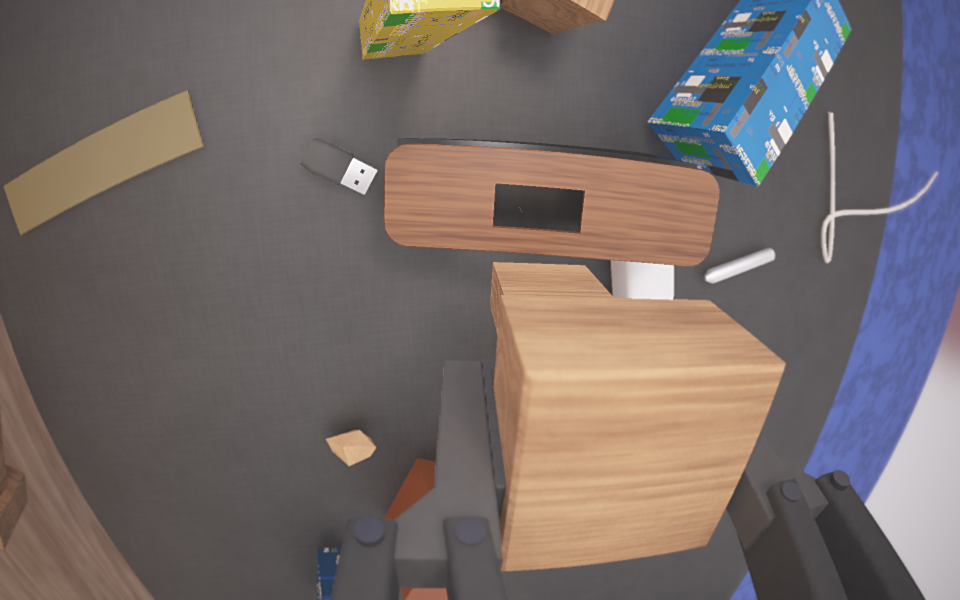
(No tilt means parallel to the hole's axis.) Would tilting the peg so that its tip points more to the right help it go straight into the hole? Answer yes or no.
yes
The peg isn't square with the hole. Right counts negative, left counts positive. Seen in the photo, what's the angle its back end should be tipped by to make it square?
6°
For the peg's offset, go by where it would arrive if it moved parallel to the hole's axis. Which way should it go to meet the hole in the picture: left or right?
Right
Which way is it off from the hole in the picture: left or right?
Left
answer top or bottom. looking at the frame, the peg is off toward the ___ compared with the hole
bottom
